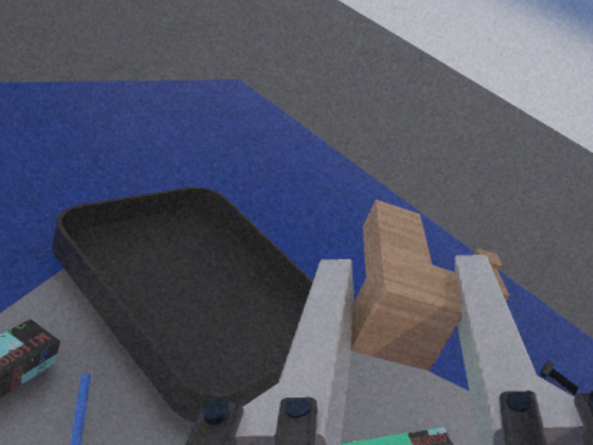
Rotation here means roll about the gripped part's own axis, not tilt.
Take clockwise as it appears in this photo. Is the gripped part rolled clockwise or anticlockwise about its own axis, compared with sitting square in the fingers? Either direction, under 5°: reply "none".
clockwise
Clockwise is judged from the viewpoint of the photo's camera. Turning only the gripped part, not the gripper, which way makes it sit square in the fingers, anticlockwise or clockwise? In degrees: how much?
anticlockwise, 26°
